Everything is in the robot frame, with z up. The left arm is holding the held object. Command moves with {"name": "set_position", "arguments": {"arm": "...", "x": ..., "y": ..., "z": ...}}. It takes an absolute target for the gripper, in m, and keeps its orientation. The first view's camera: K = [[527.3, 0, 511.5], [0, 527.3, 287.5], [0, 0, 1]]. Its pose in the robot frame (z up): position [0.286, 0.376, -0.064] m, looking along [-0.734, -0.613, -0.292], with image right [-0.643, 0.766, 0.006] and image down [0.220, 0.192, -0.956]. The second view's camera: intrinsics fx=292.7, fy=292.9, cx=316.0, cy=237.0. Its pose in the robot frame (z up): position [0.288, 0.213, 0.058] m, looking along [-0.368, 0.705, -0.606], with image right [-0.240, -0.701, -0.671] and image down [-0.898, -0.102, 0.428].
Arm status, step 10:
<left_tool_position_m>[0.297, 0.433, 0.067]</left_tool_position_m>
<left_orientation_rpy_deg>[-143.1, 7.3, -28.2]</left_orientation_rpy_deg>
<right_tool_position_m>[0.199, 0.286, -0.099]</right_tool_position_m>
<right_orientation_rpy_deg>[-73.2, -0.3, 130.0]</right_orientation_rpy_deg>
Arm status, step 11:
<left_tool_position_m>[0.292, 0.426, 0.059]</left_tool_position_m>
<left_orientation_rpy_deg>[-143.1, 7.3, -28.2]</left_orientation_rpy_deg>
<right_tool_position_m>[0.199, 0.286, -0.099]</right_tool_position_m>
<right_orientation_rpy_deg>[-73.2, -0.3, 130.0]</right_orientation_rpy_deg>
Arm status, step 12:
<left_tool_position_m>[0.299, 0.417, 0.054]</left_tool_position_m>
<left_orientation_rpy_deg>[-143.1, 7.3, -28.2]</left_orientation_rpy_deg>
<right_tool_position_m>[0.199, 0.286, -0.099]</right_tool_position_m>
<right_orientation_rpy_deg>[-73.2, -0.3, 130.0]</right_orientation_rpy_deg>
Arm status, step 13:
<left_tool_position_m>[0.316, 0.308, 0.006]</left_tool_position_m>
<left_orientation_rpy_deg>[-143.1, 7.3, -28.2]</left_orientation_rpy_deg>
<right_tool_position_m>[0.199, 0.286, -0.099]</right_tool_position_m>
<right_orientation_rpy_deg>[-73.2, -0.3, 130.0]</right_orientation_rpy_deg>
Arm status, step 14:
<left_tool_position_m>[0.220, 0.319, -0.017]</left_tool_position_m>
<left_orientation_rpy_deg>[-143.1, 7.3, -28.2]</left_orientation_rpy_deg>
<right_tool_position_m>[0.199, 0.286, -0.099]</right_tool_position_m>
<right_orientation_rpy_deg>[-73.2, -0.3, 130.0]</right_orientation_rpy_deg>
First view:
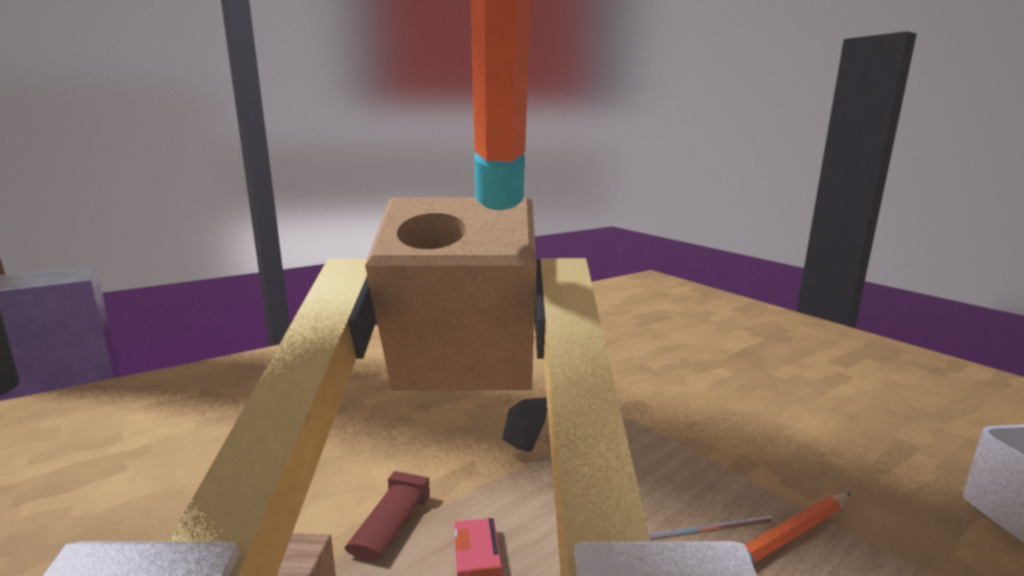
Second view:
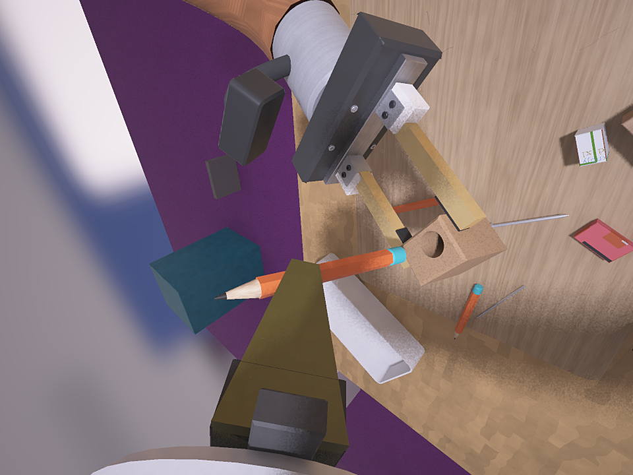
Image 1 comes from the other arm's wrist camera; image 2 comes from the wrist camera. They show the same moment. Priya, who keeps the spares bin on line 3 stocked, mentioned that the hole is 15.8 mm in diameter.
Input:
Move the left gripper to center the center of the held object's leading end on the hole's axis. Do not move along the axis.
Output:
{"name": "set_position", "arguments": {"arm": "left", "x": 0.228, "y": 0.305, "z": -0.016}}
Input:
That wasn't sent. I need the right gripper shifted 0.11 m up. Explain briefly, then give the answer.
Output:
Now at [0.199, 0.286, -0.099]
Move by [0.000, 0.000, 0.110]
x: 0.199 + 0.000 = 0.199
y: 0.286 + 0.000 = 0.286
z: -0.099 + 0.110 = 0.011
=> {"name": "set_position", "arguments": {"arm": "right", "x": 0.199, "y": 0.286, "z": 0.011}}
